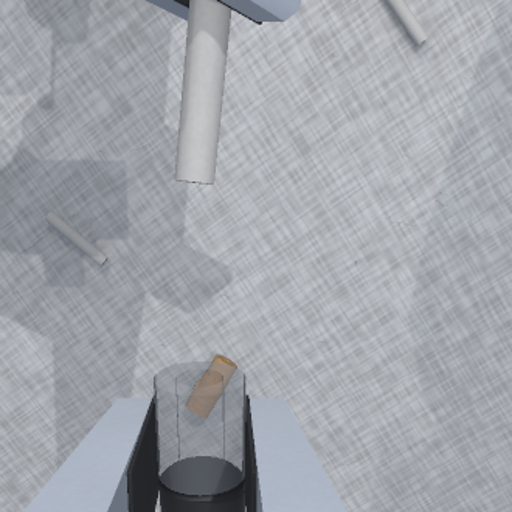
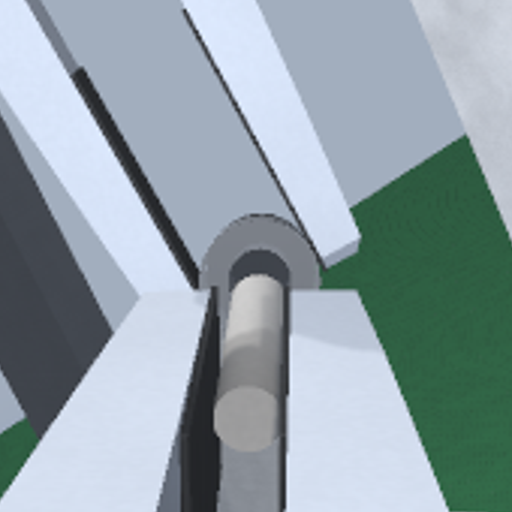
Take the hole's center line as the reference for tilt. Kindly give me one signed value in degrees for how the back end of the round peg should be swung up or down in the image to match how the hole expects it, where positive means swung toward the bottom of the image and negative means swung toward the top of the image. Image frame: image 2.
-12°
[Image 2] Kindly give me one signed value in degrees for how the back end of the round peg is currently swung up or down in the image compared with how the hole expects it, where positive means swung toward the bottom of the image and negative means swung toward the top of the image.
+12°
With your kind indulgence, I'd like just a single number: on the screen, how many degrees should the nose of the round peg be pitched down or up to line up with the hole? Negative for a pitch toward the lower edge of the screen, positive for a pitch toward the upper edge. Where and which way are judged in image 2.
-12°
